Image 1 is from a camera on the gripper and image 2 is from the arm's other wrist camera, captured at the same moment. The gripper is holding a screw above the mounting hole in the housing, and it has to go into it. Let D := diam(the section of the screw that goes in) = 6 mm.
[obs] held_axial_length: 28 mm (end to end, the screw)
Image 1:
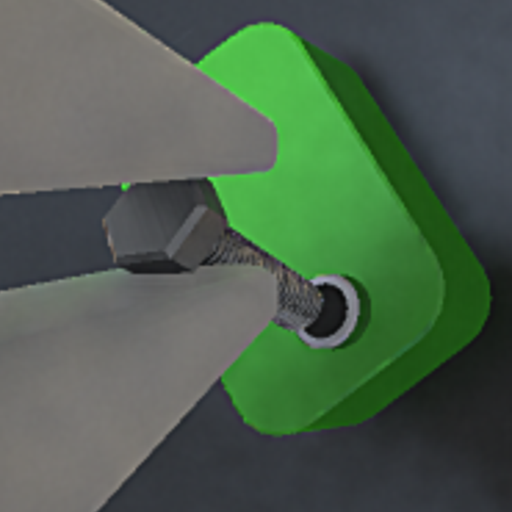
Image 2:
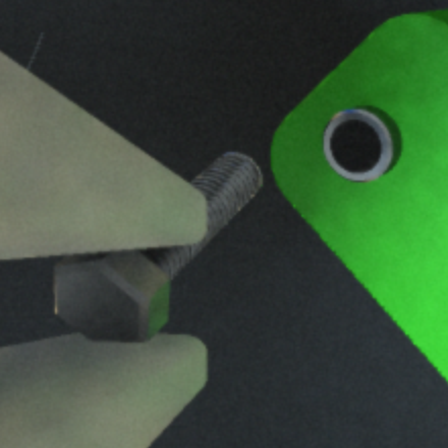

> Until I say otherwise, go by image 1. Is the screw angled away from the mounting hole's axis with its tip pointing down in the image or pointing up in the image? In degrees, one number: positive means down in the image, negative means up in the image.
15.2
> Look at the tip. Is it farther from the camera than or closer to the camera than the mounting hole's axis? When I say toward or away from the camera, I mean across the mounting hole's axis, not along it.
closer
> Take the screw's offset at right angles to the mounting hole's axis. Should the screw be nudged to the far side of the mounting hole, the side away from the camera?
Yes
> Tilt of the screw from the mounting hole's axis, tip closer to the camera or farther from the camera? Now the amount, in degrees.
closer, 0.7°
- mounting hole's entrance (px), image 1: (322, 310)
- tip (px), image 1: (300, 306)
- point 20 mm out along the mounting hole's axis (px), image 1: (232, 302)
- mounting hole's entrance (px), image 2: (355, 146)
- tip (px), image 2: (240, 173)
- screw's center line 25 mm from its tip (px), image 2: (114, 292)
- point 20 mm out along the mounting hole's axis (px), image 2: (283, 177)
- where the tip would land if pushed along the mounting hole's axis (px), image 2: (307, 146)
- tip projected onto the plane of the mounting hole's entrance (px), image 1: (370, 313)
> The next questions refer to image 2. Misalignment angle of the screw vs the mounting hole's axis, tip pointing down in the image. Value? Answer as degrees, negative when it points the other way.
-14.3
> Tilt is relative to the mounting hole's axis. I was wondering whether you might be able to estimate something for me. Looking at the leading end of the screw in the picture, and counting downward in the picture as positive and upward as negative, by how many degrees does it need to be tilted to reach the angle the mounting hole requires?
+14.3°
